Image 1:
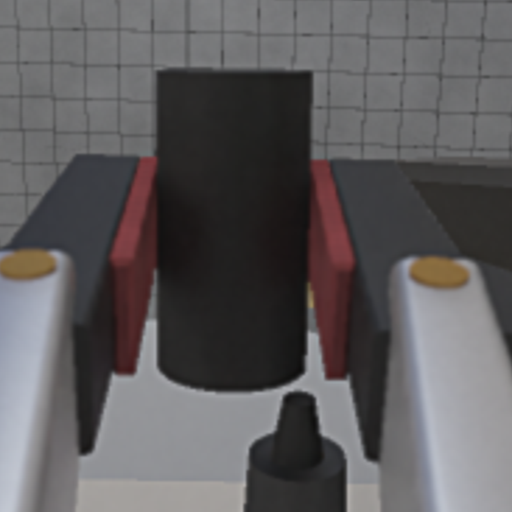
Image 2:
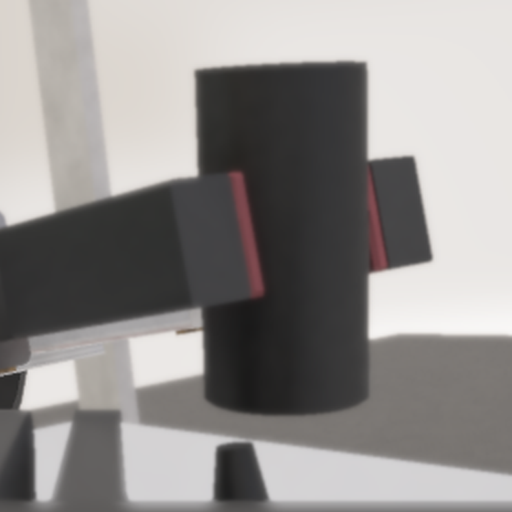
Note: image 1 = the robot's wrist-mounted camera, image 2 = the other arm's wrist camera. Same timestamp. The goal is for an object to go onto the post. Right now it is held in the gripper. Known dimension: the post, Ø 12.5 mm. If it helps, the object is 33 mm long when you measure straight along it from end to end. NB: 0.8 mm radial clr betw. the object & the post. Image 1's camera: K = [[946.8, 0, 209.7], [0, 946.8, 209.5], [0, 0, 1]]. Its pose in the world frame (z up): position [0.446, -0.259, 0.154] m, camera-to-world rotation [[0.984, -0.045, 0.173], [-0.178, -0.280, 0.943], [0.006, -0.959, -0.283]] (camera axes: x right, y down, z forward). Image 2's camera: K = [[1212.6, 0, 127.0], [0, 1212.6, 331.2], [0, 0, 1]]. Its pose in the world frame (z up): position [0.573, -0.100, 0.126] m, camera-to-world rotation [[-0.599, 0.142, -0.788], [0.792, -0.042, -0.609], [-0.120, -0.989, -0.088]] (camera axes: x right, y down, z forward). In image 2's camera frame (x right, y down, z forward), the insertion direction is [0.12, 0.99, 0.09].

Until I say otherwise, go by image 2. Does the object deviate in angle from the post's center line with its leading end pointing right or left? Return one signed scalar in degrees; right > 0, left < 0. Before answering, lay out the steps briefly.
Leading end at (286, 397)
30 mm back along its center line: (280, 100)
If it were straight, that would be at (253, 103)
The difference has a component of 26.3 px right
At about 10.13 px/mm, that's 26.3 / 10.13 = 2.6 mm
Its tail end leans asin(2.6 / 30) = 5° that way, so its leading end points left
So: -5

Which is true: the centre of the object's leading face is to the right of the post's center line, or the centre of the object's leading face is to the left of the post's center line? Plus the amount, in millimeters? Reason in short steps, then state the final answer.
Leading end at (286, 397), post at (234, 445)
Gap along the axis ≈ 3.5 mm
Pushed straight on, it lands at (289, 430)
Its miss has a component of 56.8 px right
Scale that way ≈ 9.94 px/mm
Offset = 56.8 / 9.94 = 5.7 mm
So: Right, 5.7 mm

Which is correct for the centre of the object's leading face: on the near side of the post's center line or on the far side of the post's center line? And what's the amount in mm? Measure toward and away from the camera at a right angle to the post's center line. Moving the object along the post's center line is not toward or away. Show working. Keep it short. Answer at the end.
Image 2: leading end at (286, 397), post at (234, 445)
Image 1: leading end at (231, 367), post at (299, 398)
Let g be the gap along the axis, d the offset away from image 2's camera, and s the offset to the right in image 2
s ≈ 5.7 mm
In image 2 it looks 4.4 mm out along the axis: 0.98 g + 0.19 d = 4.4
In image 1 it looks -7.7 mm across the axis (right is positive): -0.67 d - 0.75 s = -7.7
Solving: g = 3.5 mm, d = 5.1 mm
So: Far side, 5.1 mm

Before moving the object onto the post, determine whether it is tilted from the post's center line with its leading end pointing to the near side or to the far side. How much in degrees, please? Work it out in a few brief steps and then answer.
If it were straight, the object would be seen about 81° from end-on
It's seen about 77° from end-on
Its tail end leans 81 - 77 = 4° to the near side, so its leading end points to the far side
So: Far side, 4 deg
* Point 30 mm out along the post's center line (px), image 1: (308, 139)
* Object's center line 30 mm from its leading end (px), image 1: (234, 100)
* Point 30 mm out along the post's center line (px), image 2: (199, 142)
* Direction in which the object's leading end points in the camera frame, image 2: [0.04, 0.98, 0.17]
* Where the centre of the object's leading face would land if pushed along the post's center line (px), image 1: (231, 394)

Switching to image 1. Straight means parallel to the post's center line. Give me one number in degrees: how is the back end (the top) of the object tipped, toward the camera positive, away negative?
-7°

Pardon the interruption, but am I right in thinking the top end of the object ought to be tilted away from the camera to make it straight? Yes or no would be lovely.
No
